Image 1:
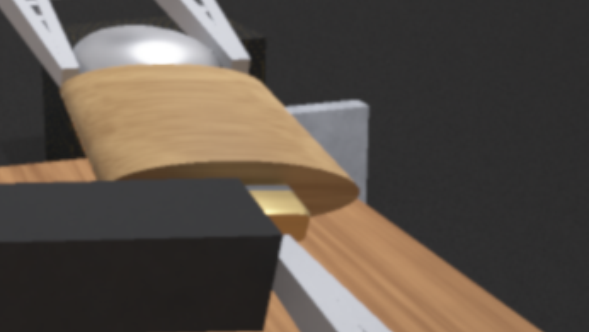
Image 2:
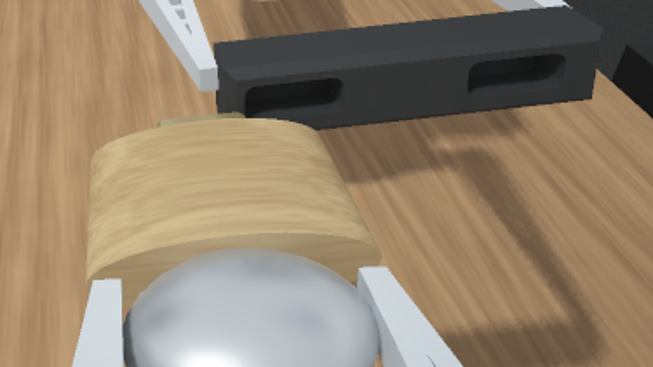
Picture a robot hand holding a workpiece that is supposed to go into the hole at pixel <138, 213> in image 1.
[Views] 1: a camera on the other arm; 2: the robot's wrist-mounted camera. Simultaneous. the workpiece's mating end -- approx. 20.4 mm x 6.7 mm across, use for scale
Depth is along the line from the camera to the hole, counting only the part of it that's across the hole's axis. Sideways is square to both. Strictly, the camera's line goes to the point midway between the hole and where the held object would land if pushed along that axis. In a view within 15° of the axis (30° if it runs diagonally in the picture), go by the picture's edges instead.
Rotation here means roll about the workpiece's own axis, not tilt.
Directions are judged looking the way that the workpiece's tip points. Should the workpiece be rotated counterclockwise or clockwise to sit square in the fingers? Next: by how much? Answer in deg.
4° clockwise
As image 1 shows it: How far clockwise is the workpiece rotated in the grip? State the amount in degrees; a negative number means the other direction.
4
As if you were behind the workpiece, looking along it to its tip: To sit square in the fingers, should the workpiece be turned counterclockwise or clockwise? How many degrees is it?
4° clockwise
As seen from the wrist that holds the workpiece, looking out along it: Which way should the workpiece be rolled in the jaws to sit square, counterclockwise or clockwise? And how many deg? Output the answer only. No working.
4° clockwise
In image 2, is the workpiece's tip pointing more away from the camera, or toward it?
away
